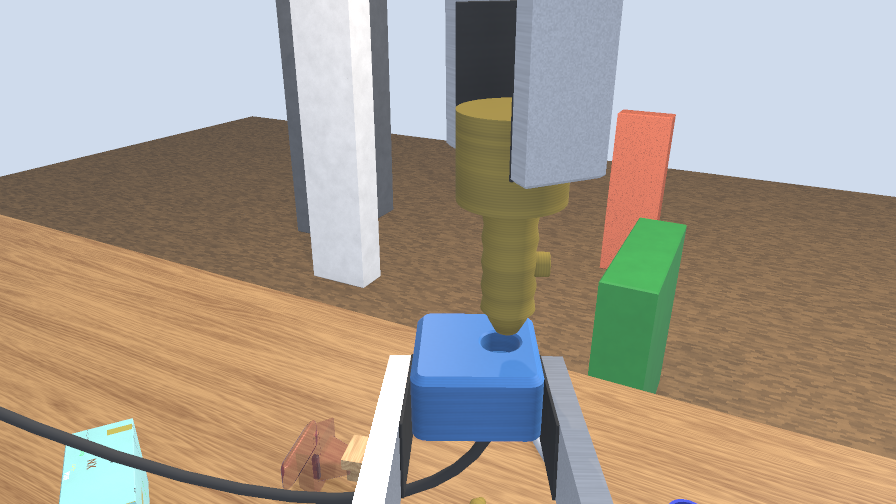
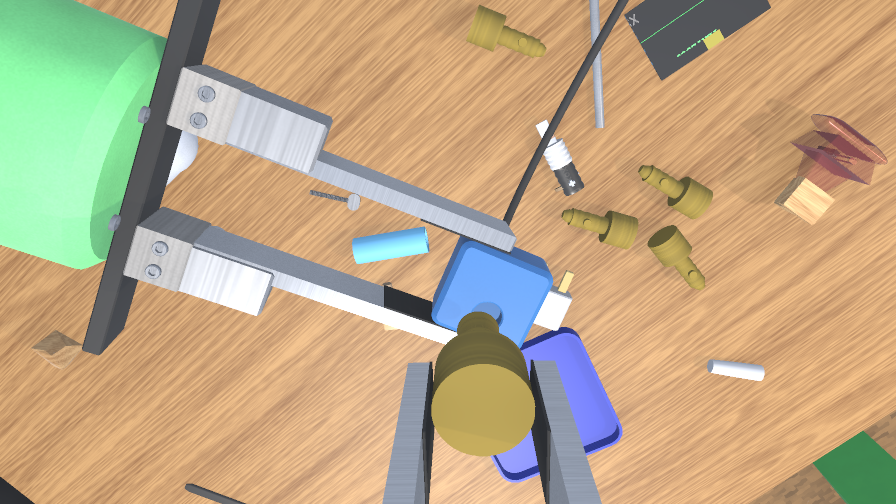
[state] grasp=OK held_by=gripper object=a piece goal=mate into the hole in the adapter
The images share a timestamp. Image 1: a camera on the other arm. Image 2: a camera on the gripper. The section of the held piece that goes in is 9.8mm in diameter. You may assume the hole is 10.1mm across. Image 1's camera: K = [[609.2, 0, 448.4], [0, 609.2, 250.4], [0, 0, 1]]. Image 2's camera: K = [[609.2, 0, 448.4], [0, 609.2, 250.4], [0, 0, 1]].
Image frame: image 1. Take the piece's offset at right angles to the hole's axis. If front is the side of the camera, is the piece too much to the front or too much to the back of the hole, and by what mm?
Too much to the front, 2.9 mm.

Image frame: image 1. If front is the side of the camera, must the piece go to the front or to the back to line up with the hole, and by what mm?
To the back, 2.9 mm.

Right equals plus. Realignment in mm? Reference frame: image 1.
-1.5 mm
